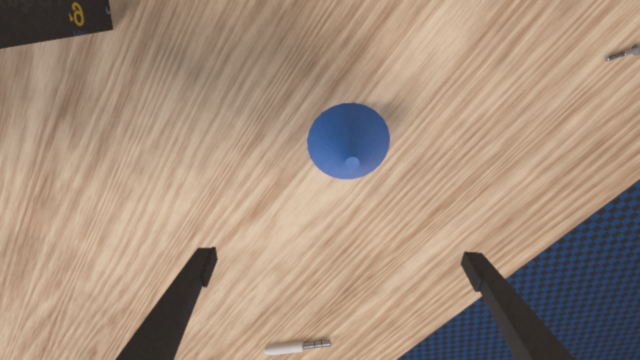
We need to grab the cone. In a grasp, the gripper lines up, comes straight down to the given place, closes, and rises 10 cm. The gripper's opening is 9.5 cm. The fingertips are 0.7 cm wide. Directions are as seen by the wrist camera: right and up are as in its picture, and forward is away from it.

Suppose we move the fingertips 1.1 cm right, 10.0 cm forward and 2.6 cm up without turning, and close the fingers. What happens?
The fingers miss it, and close on air.

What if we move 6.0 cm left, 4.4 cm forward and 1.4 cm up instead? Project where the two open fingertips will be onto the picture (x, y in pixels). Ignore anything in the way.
(128, 207) and (310, 211)

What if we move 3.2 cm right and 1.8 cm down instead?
(300, 299) and (544, 303)

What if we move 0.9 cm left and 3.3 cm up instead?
(194, 166) and (439, 171)

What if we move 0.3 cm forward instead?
(219, 250) and (458, 255)
